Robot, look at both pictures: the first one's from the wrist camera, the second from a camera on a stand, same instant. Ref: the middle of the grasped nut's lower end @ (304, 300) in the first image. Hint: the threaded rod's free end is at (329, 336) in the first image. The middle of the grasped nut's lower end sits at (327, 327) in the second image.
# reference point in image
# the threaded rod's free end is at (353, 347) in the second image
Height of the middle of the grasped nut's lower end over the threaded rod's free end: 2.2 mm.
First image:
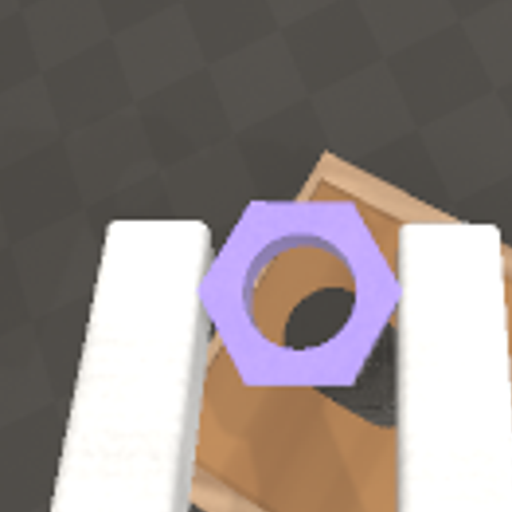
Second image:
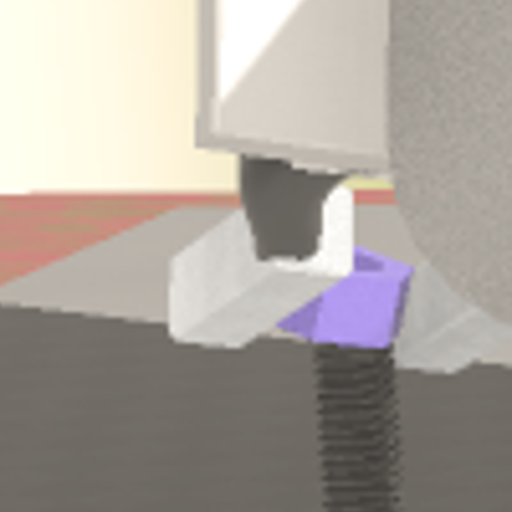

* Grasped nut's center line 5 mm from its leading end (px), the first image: (301, 295)
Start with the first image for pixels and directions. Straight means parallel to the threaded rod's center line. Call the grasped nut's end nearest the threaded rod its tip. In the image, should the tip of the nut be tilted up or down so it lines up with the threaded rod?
down
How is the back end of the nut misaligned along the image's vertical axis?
Tilted down
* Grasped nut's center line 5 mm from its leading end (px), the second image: (336, 286)
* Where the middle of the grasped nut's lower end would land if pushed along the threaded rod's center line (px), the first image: (310, 305)
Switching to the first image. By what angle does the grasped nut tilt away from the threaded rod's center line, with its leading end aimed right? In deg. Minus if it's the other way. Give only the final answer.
-13
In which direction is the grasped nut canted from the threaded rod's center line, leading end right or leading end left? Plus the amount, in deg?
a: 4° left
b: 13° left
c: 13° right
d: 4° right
b
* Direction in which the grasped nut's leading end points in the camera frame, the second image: [-0.22, 0.95, 0.22]
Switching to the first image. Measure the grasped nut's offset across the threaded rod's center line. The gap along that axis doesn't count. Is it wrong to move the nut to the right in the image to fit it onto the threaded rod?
No
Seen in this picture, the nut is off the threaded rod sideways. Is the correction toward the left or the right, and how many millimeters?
Toward the right, 2.0 mm
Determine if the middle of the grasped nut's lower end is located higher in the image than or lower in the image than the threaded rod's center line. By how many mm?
3.0 mm higher
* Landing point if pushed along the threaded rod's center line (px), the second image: (328, 345)
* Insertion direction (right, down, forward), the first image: [0.23, 0.40, 0.89]
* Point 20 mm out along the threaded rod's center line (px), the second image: (341, 180)
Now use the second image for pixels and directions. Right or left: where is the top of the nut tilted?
right
